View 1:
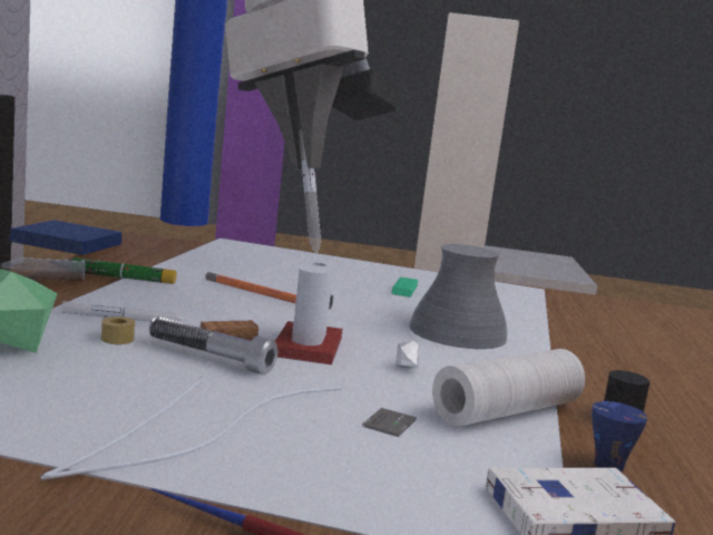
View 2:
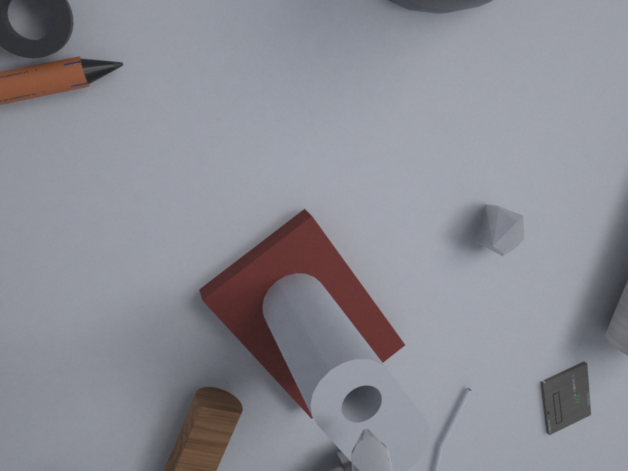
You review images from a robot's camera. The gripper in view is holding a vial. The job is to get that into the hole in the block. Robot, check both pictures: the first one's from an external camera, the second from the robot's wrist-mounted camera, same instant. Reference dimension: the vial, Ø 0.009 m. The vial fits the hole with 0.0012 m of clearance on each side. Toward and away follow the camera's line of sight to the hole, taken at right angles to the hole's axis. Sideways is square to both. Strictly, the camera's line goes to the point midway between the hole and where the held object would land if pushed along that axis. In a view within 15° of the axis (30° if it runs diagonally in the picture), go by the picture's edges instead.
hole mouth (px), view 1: (319, 264)
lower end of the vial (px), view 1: (316, 253)
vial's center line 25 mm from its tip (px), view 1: (313, 220)
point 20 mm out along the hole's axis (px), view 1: (321, 238)
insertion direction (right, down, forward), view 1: [-0.12, 0.97, 0.21]
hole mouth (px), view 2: (361, 404)
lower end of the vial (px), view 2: (366, 432)
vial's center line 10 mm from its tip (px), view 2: (370, 460)
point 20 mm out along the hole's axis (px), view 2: (394, 455)
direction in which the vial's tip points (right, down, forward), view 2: [-0.02, -0.33, 0.94]
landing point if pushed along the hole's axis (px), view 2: (354, 412)
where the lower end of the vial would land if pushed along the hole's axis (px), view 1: (315, 264)
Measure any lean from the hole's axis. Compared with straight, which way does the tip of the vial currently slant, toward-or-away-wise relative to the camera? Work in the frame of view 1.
Toward the camera
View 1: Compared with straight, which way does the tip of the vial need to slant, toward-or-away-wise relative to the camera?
Away from the camera
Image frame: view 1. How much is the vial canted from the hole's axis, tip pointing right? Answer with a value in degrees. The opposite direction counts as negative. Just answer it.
11.8
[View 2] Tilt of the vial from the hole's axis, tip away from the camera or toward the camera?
away
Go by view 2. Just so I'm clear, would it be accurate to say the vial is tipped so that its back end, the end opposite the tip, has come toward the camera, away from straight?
Yes
